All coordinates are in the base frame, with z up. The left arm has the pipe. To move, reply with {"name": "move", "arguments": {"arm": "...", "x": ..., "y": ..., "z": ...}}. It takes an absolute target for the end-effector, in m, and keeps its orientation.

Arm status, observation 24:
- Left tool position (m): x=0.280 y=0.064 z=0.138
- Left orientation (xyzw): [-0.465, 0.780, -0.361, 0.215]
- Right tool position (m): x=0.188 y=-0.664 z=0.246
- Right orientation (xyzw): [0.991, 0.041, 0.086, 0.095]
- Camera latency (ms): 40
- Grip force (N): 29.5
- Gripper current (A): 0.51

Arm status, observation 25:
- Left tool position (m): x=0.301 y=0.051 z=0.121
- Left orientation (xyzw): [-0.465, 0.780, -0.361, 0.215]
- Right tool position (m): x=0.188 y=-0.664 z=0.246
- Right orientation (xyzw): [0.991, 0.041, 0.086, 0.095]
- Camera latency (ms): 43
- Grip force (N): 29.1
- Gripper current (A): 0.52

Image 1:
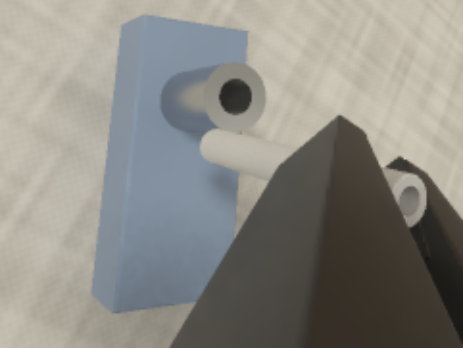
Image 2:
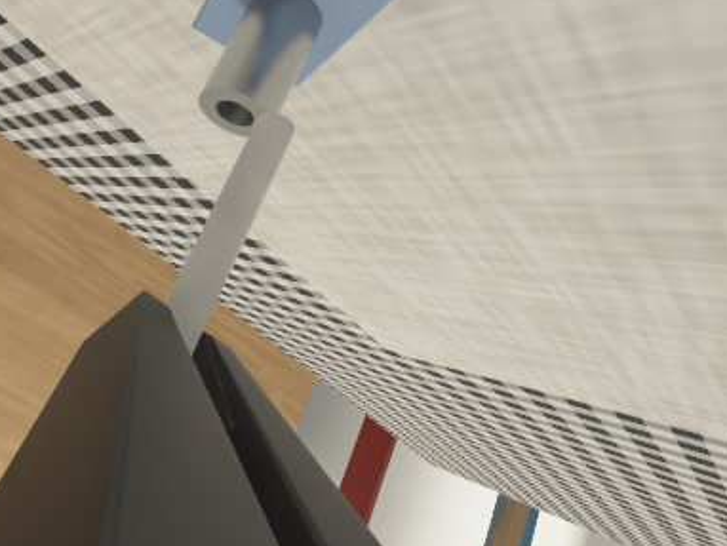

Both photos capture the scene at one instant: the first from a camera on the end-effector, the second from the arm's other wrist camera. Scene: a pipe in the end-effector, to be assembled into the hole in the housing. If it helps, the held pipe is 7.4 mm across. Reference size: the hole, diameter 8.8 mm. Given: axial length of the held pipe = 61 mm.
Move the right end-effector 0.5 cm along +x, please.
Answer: {"name": "move", "arguments": {"arm": "right", "x": 0.193, "y": -0.664, "z": 0.246}}
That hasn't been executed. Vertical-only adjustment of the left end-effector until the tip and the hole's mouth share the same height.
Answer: {"name": "move", "arguments": {"arm": "left", "x": 0.301, "y": 0.051, "z": 0.117}}
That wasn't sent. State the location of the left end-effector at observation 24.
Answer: x=0.280 y=0.064 z=0.138
